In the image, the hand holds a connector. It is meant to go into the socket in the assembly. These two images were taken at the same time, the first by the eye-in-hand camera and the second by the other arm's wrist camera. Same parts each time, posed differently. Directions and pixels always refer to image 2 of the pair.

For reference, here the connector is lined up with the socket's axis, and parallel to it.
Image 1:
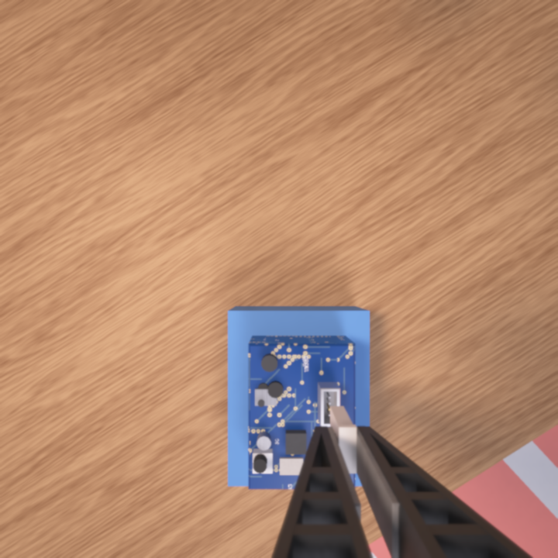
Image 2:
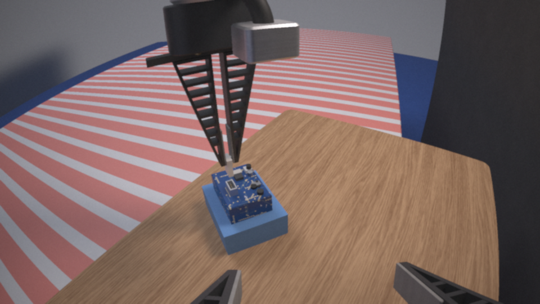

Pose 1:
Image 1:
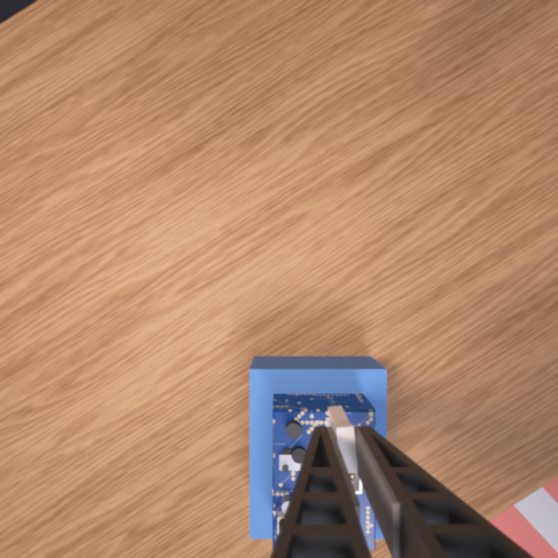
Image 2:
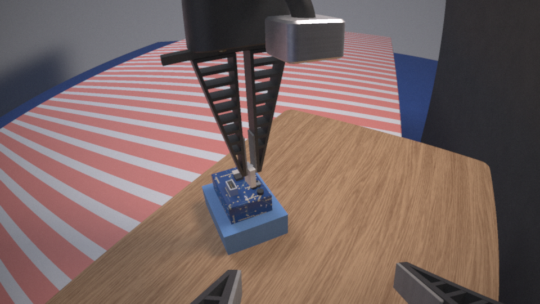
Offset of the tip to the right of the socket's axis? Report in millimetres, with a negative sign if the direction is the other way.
19.3
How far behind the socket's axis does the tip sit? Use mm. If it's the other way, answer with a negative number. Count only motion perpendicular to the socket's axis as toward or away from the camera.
-27.6
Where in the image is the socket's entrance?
(231, 184)
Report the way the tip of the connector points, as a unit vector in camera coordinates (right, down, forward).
[0.03, 0.83, 0.56]

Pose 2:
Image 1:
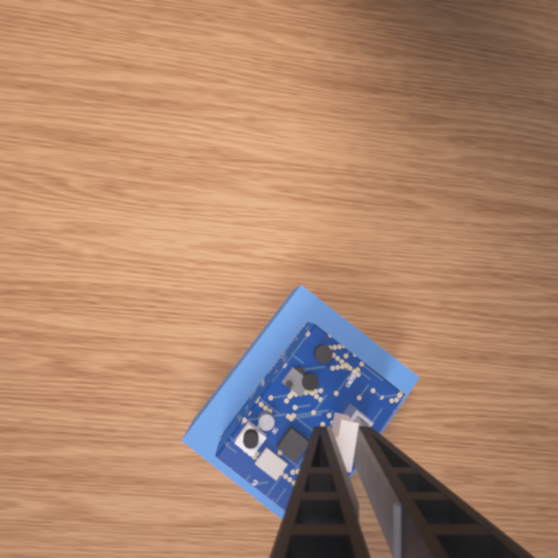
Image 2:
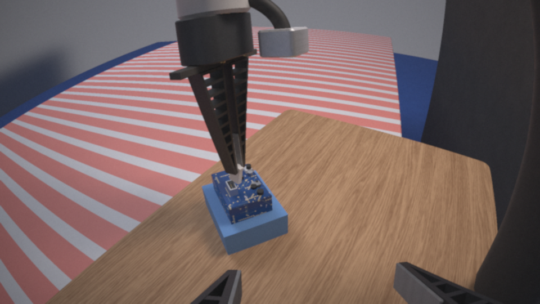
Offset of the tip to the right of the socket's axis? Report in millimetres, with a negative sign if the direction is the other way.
4.9
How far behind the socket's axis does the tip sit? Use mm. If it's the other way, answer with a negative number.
3.6
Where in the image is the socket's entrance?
(231, 184)
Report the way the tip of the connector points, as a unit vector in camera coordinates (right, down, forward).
[-0.15, 0.85, 0.51]

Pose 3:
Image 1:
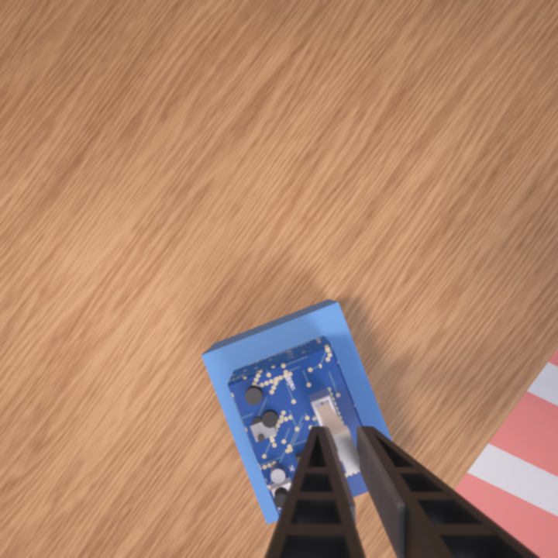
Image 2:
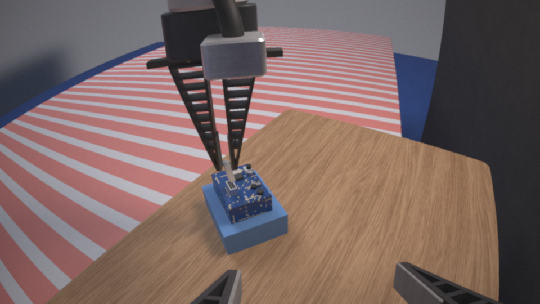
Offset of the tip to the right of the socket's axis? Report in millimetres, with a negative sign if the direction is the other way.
1.1
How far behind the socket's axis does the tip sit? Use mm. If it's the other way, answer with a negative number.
-3.4
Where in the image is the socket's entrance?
(231, 184)
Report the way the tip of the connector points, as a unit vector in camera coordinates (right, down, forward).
[0.22, 0.85, 0.47]

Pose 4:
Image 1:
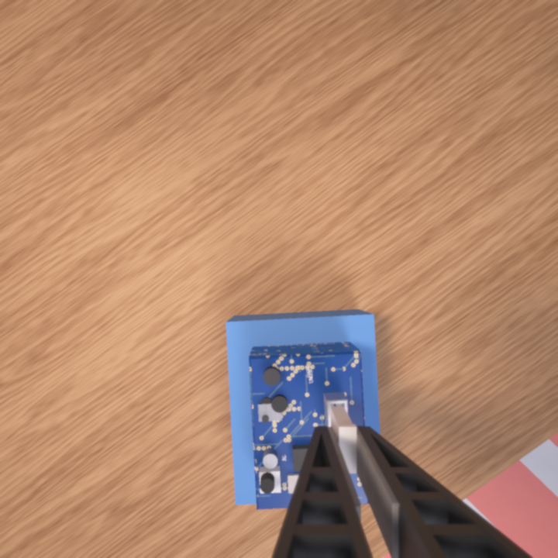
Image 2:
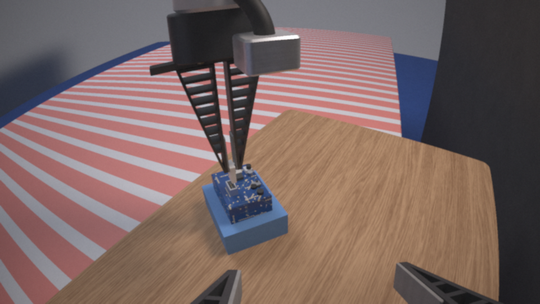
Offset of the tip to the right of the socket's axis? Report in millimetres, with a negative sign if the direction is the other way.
2.3
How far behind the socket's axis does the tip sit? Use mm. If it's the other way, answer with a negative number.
-1.9
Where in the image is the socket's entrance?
(231, 184)
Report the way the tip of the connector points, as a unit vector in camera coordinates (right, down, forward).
[0.02, 0.83, 0.56]

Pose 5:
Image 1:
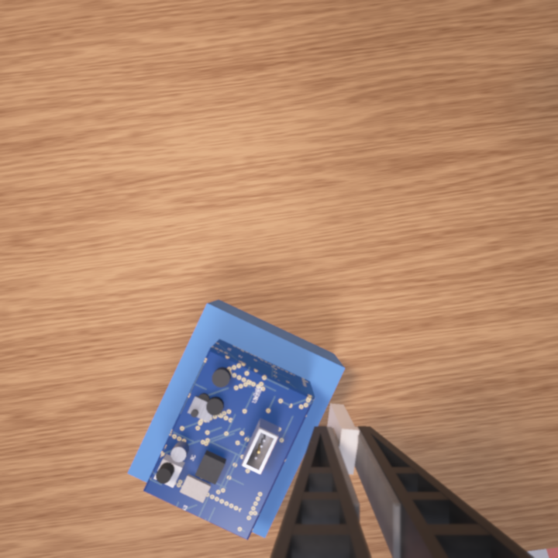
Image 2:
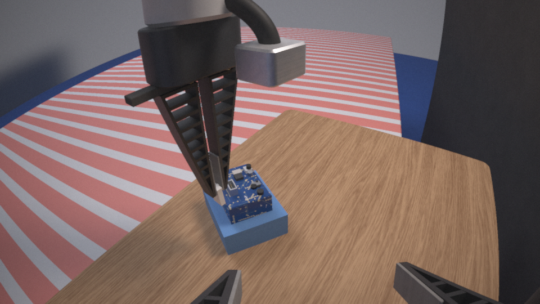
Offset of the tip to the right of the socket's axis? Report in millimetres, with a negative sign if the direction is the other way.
-14.4
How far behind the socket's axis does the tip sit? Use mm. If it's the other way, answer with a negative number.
-27.5
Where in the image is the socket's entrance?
(231, 184)
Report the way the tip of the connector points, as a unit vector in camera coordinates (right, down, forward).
[0.11, 0.83, 0.54]
